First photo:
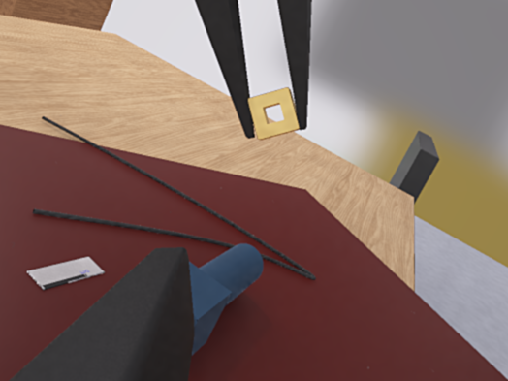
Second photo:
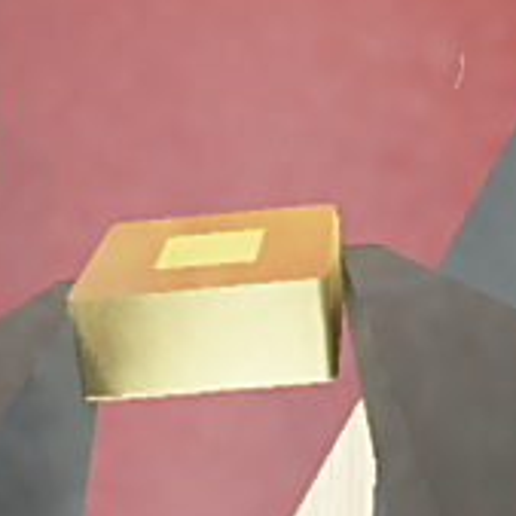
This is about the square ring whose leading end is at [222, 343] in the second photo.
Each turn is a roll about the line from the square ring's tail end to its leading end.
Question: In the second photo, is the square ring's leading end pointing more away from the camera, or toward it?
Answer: Away
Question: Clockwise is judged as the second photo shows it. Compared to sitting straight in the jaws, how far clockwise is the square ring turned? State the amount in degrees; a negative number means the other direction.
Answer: 6.0
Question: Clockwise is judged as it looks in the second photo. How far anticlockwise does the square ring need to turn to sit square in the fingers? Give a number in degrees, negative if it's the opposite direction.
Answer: 6.0
